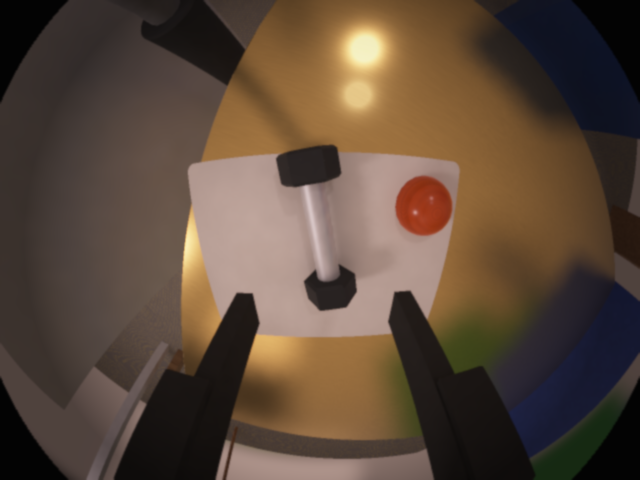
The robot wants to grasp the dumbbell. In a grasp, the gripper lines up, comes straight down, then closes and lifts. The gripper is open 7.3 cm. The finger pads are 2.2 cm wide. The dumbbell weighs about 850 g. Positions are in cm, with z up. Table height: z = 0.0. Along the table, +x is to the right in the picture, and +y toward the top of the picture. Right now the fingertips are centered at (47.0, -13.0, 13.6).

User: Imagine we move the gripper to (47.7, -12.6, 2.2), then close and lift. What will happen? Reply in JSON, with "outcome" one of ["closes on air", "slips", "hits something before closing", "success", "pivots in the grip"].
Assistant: {"outcome": "success"}

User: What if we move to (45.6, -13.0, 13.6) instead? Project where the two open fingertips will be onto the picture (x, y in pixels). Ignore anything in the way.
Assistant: (234, 306) and (367, 308)

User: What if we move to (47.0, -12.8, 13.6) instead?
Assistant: (256, 305) and (391, 304)

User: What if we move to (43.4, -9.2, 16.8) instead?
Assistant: (145, 276) and (328, 284)

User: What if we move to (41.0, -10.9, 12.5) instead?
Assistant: (170, 262) and (279, 264)

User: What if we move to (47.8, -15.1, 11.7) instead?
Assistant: (280, 315) and (390, 313)

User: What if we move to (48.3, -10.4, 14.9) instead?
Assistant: (270, 285) and (435, 280)

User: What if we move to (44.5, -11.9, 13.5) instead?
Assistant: (212, 288) and (347, 291)

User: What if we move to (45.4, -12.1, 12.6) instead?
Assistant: (232, 284) and (361, 284)
